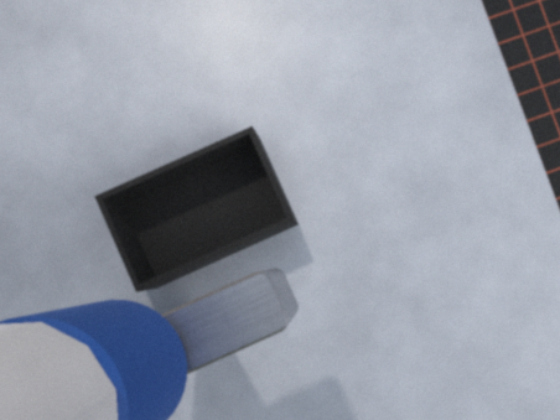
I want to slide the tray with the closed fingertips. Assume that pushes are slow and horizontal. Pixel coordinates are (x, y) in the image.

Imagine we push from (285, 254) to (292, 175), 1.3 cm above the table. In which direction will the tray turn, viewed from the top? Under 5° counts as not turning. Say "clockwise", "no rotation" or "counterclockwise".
counterclockwise
